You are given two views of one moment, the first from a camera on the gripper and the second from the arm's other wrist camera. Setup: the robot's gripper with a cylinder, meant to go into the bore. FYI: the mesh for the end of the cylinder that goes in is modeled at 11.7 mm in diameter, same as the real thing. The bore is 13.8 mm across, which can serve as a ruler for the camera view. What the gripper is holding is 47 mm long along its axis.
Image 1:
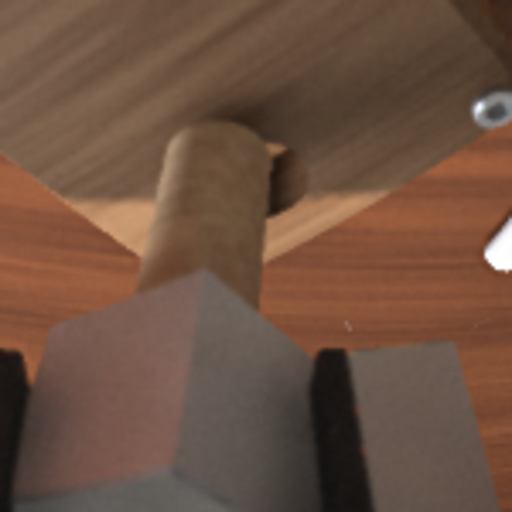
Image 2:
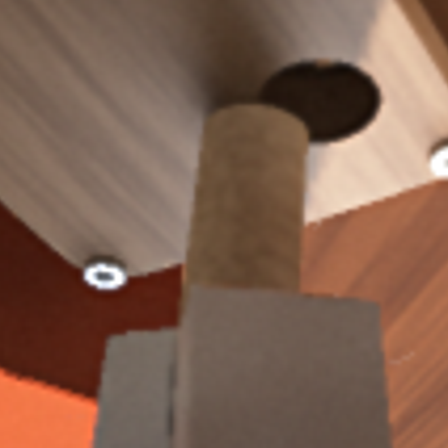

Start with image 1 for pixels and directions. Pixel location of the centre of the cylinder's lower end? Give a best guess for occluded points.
(218, 159)

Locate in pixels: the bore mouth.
(253, 183)

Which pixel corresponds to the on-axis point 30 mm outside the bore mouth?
(275, 395)

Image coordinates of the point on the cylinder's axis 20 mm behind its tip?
(198, 291)

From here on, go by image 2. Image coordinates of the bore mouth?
(319, 103)

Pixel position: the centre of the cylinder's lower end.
(255, 135)

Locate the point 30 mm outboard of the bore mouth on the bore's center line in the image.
(332, 335)

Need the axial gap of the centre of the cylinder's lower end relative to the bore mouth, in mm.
2

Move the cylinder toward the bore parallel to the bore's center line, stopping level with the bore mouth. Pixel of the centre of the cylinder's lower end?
(255, 122)

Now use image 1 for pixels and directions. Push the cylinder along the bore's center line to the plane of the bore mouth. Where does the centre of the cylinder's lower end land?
(218, 147)

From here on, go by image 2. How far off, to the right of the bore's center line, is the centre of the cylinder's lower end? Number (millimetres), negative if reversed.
-7

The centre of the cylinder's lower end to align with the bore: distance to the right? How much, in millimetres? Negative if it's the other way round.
7

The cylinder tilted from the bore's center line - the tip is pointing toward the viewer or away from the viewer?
toward

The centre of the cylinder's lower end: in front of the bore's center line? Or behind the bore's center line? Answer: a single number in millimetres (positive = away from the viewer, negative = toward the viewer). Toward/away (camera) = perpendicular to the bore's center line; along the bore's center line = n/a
3

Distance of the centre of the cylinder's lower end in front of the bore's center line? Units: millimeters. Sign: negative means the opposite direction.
-3

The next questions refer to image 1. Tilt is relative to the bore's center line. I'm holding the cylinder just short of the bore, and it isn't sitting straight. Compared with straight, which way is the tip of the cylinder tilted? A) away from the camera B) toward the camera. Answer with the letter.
A

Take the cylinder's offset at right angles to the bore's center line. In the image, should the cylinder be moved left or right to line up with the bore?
Right

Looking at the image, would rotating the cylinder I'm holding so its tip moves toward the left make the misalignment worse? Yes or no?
No

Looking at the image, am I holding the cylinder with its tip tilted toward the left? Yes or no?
No
